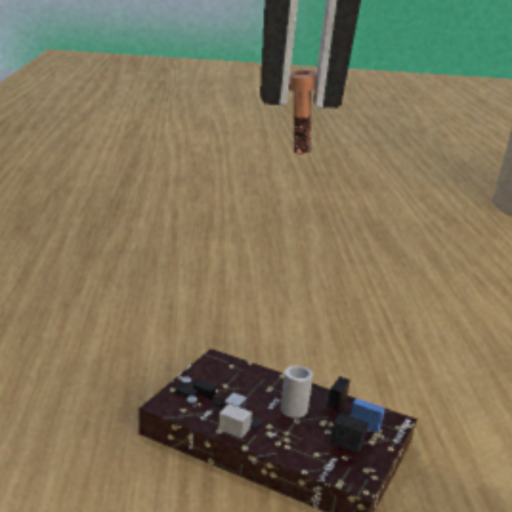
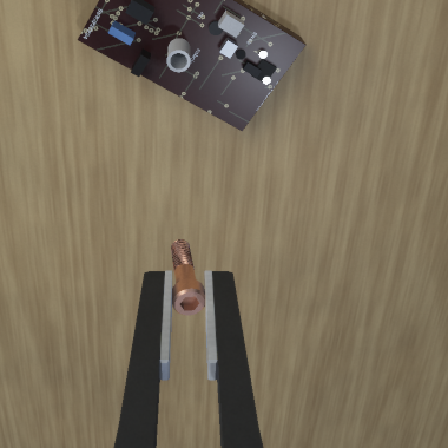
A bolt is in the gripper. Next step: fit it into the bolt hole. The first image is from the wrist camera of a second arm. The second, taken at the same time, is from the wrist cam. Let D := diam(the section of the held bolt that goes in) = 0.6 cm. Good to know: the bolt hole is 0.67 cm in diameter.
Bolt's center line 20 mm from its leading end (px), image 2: (188, 293)
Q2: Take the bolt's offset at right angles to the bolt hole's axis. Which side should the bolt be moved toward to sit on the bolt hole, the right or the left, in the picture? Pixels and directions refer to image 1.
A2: right
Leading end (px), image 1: (302, 151)
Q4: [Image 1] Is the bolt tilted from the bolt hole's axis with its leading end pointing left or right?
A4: Right
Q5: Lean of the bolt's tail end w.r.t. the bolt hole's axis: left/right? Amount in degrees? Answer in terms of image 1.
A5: Left, 7 degrees
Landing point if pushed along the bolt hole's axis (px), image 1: (283, 316)
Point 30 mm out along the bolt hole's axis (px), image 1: (310, 290)
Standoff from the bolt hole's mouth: 60.7 mm
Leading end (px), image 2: (180, 246)
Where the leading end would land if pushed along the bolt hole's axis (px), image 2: (182, 148)
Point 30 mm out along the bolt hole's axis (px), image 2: (177, 92)
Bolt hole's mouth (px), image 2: (178, 61)
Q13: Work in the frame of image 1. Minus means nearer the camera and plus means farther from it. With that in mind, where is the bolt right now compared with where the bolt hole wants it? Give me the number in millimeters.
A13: +37.8 mm
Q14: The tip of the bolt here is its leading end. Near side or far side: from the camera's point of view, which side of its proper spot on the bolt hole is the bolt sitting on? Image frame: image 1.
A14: Far side
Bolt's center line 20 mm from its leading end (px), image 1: (302, 86)
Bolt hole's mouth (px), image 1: (298, 372)
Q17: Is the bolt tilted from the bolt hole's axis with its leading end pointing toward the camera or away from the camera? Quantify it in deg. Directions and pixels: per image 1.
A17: Away, 3 degrees
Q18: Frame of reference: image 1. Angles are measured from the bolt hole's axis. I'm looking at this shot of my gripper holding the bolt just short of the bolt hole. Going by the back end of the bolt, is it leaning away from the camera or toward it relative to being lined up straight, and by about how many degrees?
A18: Toward the camera, 3°
